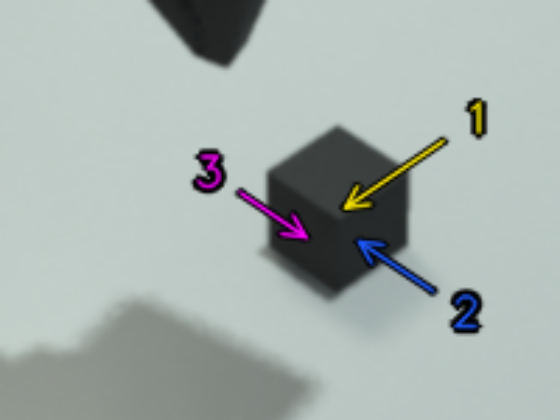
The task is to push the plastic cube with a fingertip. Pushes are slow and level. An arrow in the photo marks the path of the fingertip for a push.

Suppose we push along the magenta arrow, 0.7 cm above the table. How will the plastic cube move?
It slides, and turns counterclockwise by about 55° (seen from above).
